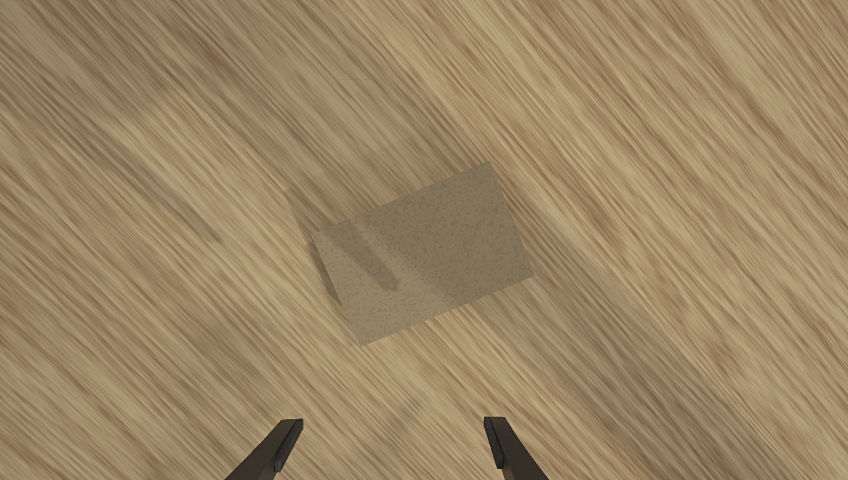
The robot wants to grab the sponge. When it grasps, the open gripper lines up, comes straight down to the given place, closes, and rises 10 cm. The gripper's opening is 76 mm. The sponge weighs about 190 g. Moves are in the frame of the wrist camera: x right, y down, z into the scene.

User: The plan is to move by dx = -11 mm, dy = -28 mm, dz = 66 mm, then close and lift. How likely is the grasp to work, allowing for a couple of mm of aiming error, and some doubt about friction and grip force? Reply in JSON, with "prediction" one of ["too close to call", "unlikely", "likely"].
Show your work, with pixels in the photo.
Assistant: Open fingertips: [322, 320] and [446, 319]
Their height above the table: 17 mm
Way in: clear.
The fingers overlap it by 13 mm from their tips.
They meet a corner or a slope.
That's too steep for friction to hold.
Answer: {"prediction": "unlikely"}

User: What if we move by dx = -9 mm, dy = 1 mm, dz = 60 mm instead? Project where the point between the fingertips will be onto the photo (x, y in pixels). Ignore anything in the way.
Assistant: [386, 371]

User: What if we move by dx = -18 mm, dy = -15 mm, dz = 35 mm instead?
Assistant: [365, 358]
